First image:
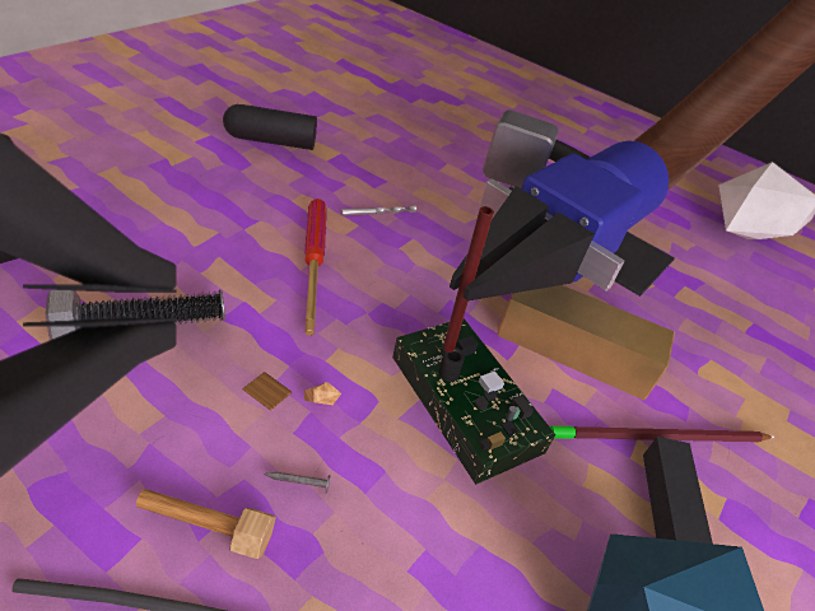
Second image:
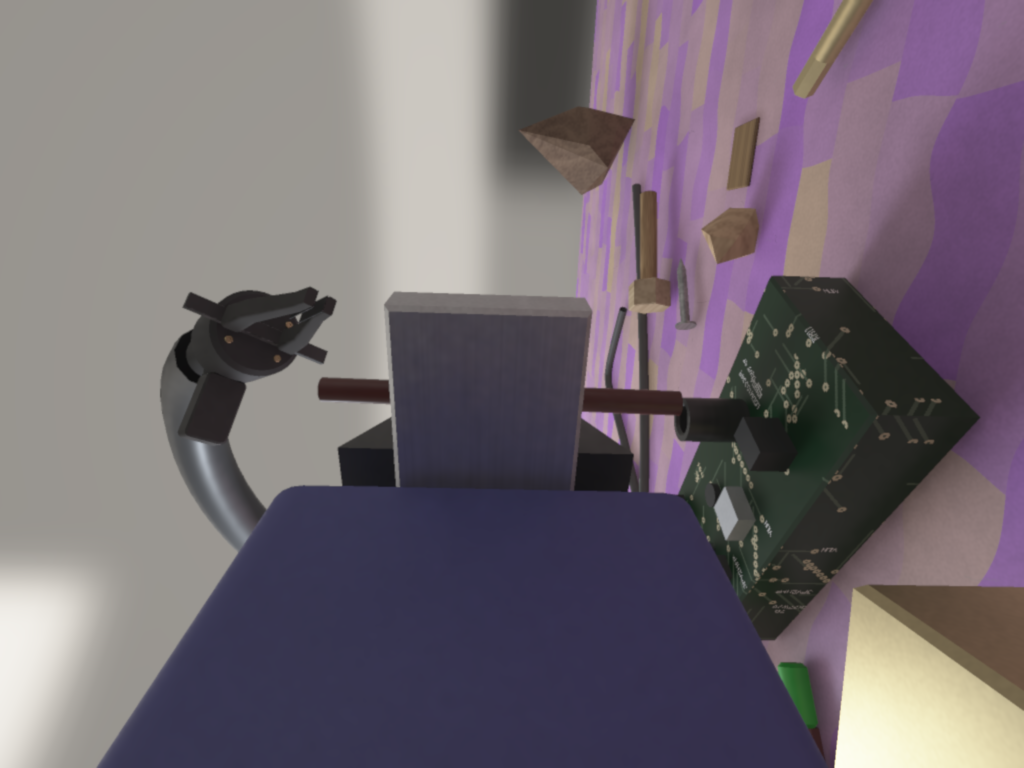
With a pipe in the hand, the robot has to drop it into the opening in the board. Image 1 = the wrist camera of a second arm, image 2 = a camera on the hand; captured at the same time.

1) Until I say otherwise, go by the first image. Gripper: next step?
Swing the pipe's back end 2 degrees away from the viewer, pivoting on its tip. Shift the pipe 4.2 mm to the right and 2.4 mm toward the viewer. Then slide it straight in.
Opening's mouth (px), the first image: [454, 355]
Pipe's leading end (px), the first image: [448, 348]
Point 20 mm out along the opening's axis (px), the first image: [462, 330]
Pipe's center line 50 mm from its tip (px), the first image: [466, 284]
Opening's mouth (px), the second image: [681, 419]
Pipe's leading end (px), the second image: [678, 403]
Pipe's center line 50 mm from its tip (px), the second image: [493, 396]
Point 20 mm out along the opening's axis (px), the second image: [608, 417]
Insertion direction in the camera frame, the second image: [1.00, 0.03, 0.03]
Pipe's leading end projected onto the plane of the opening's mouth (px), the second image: [684, 403]
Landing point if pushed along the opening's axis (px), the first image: [448, 349]
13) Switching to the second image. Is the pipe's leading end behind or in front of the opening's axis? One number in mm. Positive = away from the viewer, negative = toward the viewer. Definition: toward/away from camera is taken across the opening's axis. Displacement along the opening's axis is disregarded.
-2.3
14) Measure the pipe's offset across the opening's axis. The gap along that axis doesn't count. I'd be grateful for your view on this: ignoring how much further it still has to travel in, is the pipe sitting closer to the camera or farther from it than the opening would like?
closer
